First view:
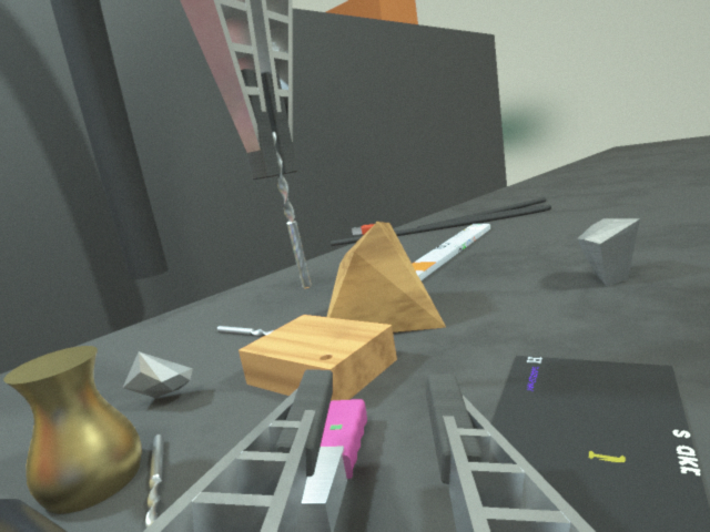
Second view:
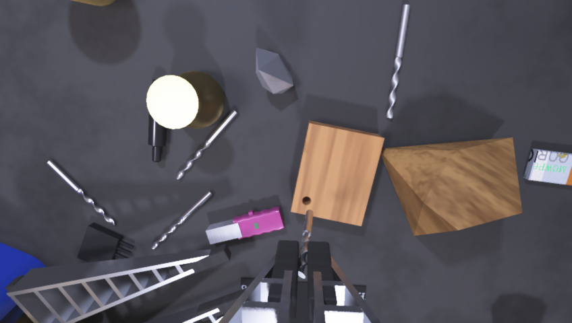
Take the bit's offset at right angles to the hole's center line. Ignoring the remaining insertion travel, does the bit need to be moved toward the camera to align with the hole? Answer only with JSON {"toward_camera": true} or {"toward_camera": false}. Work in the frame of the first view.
{"toward_camera": true}
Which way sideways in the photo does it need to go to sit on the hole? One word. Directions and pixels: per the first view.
right
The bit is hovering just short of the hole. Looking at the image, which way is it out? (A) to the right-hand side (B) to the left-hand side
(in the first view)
B
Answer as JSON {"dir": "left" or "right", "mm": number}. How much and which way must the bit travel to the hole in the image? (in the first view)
{"dir": "right", "mm": 2}
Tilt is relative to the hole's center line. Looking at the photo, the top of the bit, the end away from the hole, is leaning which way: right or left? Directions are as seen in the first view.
left
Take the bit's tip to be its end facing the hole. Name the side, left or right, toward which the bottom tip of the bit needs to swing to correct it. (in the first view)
left
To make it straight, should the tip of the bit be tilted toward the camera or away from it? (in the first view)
The tip should be tilted 2.6° toward the camera.
